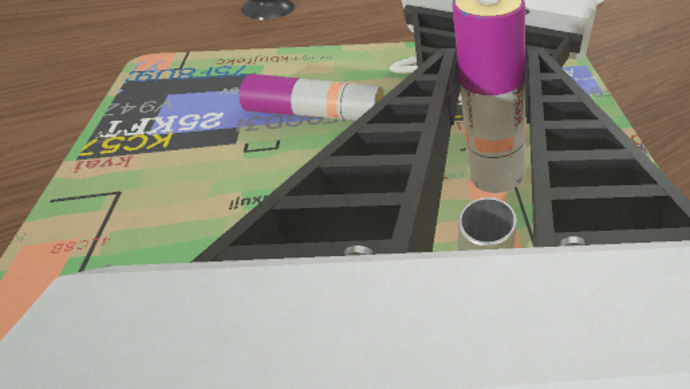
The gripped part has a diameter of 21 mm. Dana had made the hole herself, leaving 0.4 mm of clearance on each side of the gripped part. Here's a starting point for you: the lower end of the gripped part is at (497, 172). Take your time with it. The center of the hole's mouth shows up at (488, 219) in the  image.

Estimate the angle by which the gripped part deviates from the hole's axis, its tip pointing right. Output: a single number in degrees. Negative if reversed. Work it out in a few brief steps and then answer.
Tip at (497, 172)
50 mm back along its center line: (491, 59)
If it were straight, that would be at (507, 62)
The difference has a component of 15.8 px left
At about 3.2 px/mm, that's 15.8 / 3.2 = 4.9 mm
Its top leans asin(4.9 / 50) = 6° that way, so its tip points right
Final answer: 6

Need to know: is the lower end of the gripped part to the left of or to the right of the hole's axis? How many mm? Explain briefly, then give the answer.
Tip at (497, 172), hole at (488, 219)
Gap along the axis ≈ 30.7 mm
Pushed straight in, it lands at (492, 224)
Its miss has a component of 5.0 px right
Scale that way ≈ 2.43 px/mm
Offset = 5.0 / 2.43 = 2.1 mm
Final answer: right, 2.1 mm

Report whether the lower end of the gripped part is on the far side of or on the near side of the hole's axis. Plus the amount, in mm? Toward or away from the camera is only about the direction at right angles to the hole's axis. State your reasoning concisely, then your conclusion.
Tip at (497, 172), hole at (488, 219)
Gap along the axis ≈ 30.7 mm
Pushed straight in, it lands at (492, 224)
Its miss has a component of 4.4 px to the near side
Scale that way ≈ 1.99 px/mm
Offset = 4.4 / 1.99 = 2.2 mm
Final answer: near side, 2.2 mm
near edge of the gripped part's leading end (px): (495, 193)
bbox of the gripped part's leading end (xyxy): [469, 153, 525, 193]
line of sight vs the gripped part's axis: 45 degrees
